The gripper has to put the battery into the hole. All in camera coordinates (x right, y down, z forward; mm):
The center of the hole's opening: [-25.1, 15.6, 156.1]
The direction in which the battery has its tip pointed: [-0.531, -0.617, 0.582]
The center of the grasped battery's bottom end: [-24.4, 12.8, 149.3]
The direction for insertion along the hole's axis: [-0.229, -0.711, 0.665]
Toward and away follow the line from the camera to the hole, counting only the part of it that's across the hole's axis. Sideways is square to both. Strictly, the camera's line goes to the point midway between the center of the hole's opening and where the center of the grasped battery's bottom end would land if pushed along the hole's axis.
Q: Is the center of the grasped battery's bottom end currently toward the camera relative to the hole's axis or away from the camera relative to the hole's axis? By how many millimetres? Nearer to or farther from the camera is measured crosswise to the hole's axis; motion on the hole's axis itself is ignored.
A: Toward, 7 mm
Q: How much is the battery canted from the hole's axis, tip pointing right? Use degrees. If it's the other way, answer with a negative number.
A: -19
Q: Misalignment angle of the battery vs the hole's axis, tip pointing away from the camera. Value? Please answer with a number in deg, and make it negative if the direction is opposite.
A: 1
